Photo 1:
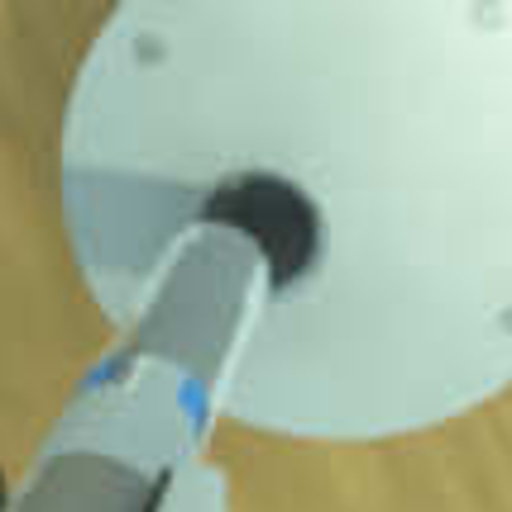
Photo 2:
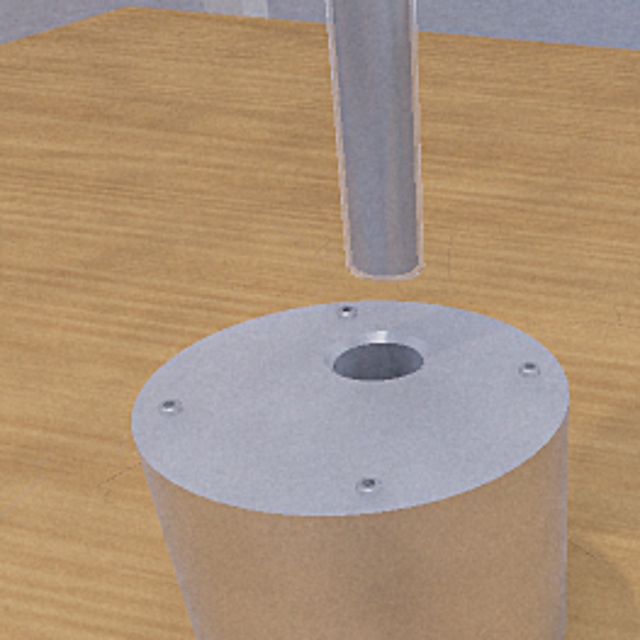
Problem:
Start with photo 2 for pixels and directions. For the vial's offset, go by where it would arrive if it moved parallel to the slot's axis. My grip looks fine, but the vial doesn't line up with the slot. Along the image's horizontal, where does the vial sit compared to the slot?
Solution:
To the right of it.
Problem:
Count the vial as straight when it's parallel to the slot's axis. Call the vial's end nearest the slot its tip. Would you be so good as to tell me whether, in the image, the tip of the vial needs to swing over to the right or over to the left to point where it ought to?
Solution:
It needs to swing 3° over to the right.
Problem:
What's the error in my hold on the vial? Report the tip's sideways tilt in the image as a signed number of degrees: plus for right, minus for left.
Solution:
-3°
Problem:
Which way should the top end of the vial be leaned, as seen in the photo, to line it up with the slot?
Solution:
Left
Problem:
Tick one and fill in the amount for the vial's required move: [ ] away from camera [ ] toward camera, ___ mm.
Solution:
Toward camera, 3.3 mm
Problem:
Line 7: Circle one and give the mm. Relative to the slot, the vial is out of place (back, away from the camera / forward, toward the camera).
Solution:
Back, away from the camera, 3.3 mm
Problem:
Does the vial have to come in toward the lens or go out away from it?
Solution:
in
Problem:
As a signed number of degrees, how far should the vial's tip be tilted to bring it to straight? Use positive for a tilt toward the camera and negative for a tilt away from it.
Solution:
-3°
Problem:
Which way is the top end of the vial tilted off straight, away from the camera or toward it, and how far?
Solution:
Away from the camera, 3 degrees
